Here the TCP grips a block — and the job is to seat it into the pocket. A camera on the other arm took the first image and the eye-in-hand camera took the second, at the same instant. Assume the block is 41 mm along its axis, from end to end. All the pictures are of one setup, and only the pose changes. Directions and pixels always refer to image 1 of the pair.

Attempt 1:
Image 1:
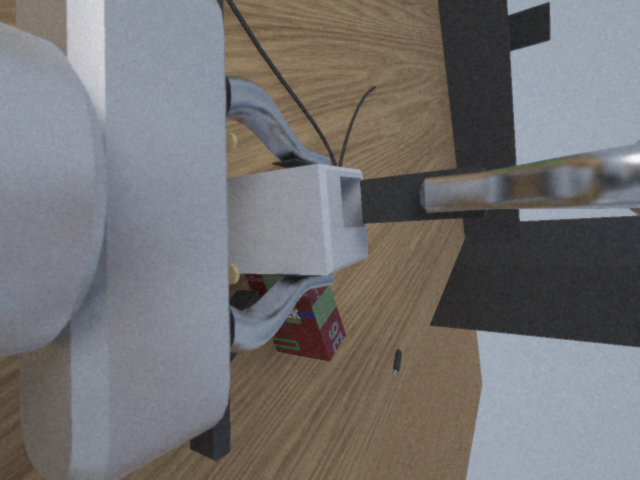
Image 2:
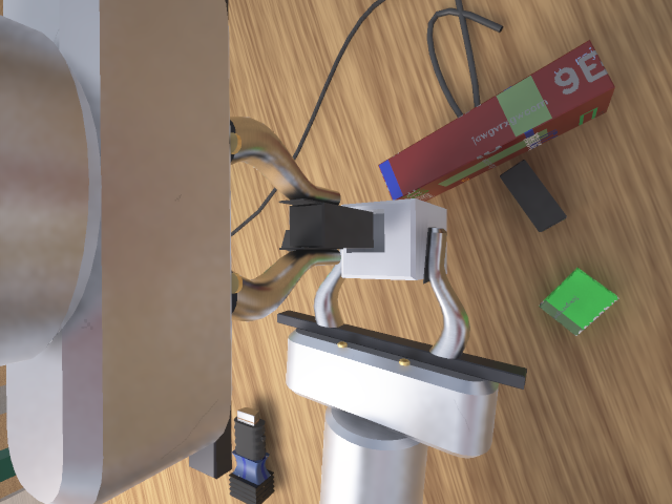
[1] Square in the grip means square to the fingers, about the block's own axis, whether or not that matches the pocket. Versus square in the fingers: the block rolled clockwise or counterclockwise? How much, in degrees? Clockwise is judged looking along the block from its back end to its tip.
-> 0°
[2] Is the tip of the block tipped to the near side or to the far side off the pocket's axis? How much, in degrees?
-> 0°
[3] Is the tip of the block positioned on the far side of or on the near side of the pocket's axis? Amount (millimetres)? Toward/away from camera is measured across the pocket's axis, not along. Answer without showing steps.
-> 0.0 mm
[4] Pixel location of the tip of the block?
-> (368, 201)
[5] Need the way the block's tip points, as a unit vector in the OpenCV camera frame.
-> [-0.87, 0.03, 0.49]

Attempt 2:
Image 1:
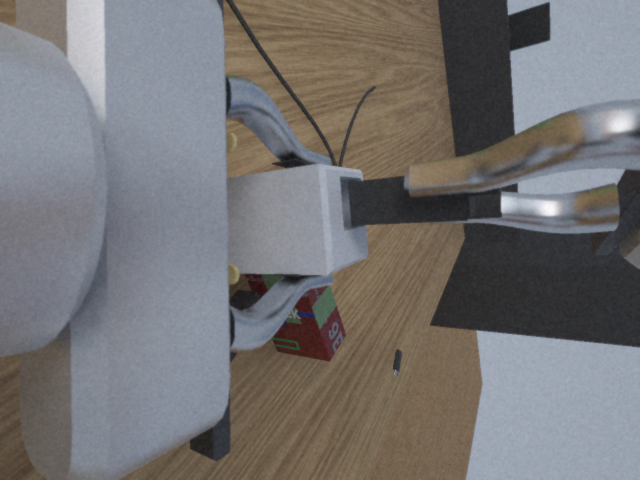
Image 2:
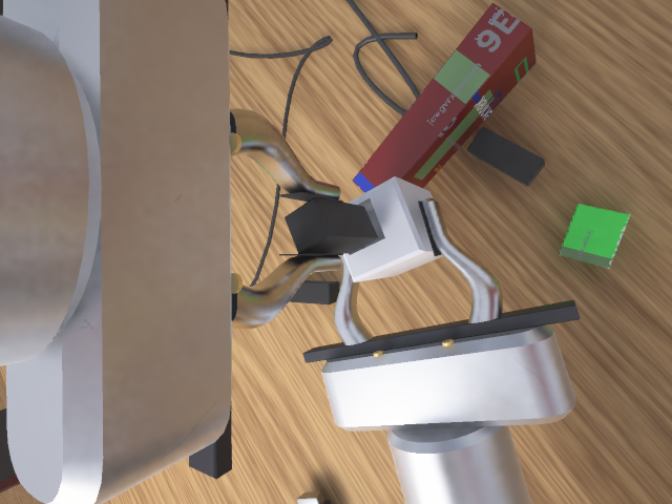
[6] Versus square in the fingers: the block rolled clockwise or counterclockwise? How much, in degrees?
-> 25° counterclockwise
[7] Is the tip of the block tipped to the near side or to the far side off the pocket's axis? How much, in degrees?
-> 1° to the far side
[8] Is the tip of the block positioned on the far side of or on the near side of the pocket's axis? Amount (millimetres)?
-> 1.8 mm to the near side
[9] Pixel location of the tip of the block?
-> (357, 202)
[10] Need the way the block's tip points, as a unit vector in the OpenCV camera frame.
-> [-0.86, 0.02, 0.50]

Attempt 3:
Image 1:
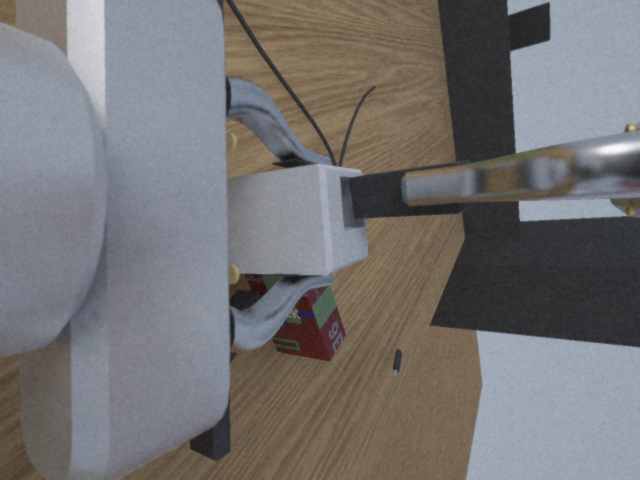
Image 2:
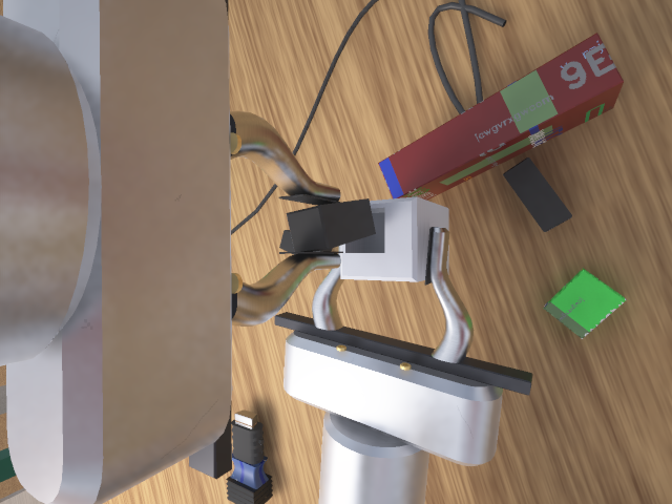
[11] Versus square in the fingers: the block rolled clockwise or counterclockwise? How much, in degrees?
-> 7° counterclockwise
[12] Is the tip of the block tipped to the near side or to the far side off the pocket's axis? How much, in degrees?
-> 10° to the far side
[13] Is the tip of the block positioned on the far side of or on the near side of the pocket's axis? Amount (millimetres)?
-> 5.6 mm to the far side
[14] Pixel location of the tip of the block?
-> (361, 195)
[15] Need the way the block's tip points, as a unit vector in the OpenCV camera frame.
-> [-0.77, 0.00, 0.64]
